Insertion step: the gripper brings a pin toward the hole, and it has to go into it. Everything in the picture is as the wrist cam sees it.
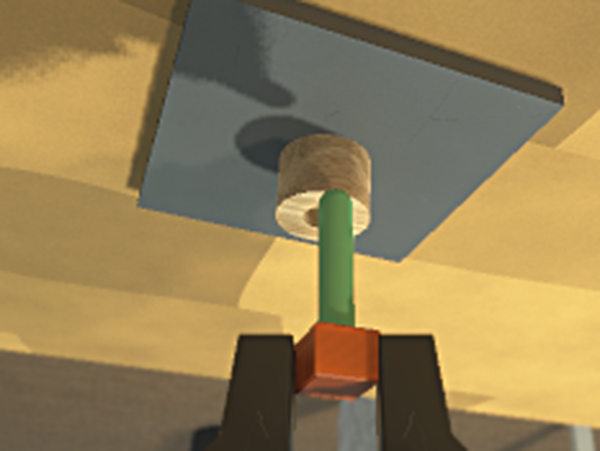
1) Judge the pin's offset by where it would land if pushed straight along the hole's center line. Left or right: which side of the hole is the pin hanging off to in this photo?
right
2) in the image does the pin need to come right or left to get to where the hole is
left
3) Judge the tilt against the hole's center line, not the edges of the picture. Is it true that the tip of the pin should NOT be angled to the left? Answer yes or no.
yes
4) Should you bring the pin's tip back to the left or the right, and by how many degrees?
The right, 2°
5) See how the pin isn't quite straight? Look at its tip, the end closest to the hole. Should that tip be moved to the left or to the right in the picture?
Right
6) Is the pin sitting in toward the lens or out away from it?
in
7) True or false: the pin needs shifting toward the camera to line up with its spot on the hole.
False
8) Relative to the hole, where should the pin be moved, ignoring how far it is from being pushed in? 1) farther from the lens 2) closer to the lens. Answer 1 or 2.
1
